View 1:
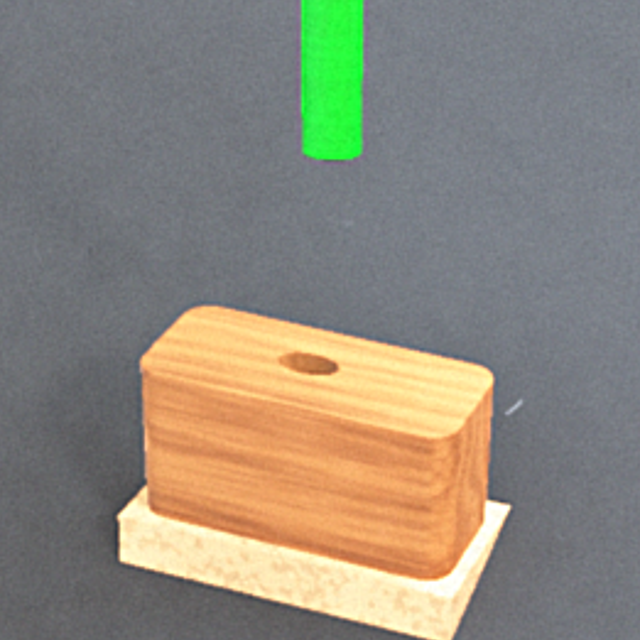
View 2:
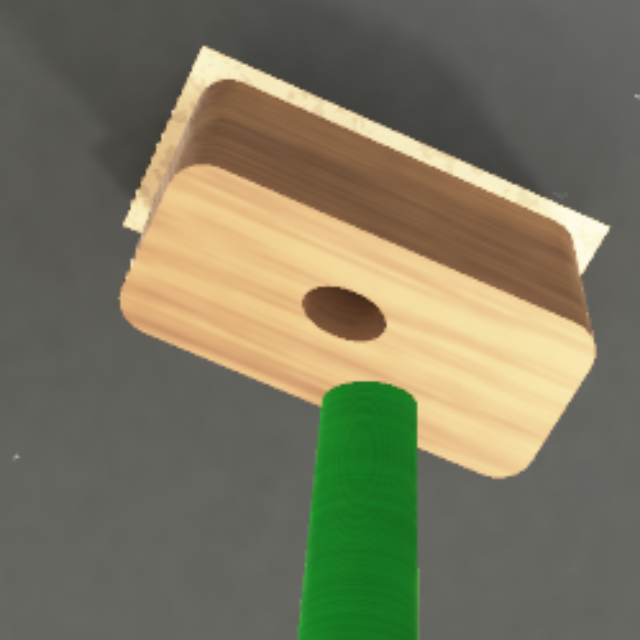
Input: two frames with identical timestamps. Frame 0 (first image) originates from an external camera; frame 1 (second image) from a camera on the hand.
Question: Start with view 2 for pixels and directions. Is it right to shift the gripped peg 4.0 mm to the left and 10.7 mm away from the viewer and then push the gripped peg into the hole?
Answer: No. Turn the gripped peg 23 deg clockwise, as seen from its back end. Then make that move, and guide it straight in.
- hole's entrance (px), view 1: [308, 363]
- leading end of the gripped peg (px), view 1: [331, 154]
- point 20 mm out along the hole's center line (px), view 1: [308, 274]
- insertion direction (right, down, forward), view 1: [-0.08, 0.82, 0.56]
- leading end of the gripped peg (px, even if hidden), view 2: [369, 401]
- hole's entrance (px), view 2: [344, 314]
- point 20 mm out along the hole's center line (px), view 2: [338, 387]
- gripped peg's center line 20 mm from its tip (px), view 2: [364, 503]
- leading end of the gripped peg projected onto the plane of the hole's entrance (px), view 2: [377, 248]
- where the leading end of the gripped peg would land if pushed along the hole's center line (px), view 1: [330, 336]
